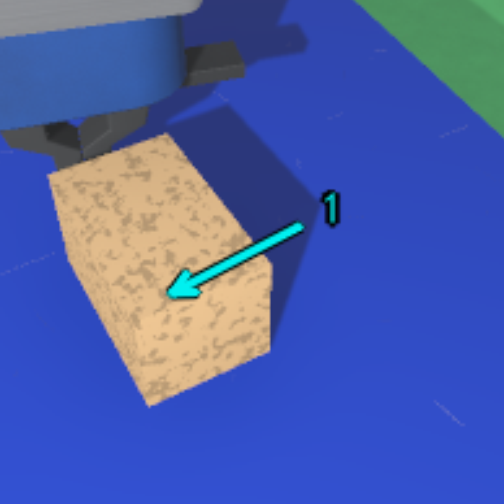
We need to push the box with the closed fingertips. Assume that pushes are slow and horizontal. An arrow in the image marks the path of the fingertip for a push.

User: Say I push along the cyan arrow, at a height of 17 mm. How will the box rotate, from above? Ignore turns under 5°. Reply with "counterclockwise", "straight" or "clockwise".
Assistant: clockwise
